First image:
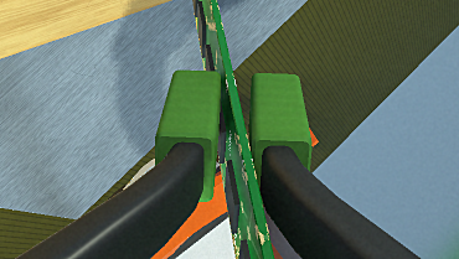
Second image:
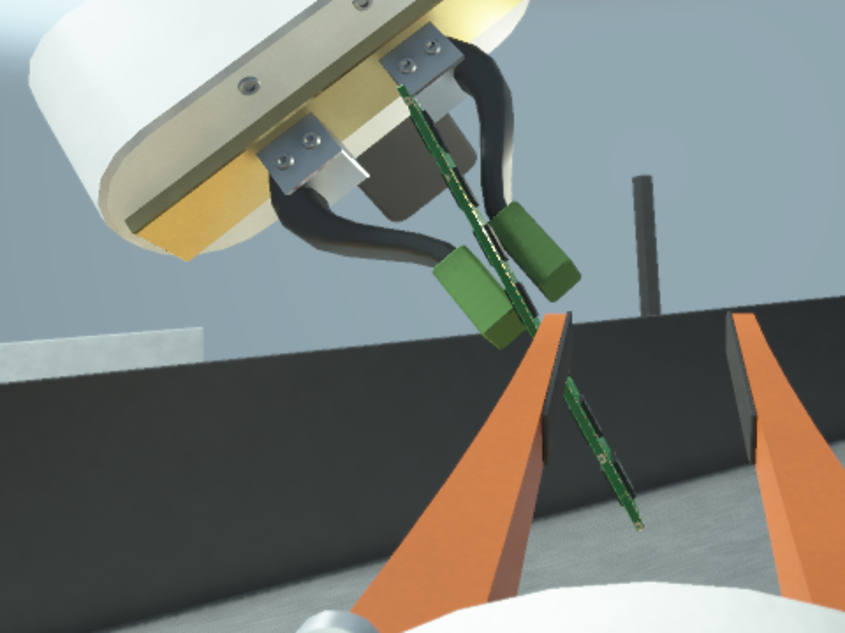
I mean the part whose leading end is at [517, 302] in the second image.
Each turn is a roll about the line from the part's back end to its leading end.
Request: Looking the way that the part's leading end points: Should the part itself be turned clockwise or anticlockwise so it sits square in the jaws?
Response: clockwise

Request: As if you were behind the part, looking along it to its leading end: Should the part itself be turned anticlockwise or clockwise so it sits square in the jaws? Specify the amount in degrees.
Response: clockwise, 12°

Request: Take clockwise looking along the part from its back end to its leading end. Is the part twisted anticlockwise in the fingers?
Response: yes

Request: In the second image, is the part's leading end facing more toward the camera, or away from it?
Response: toward
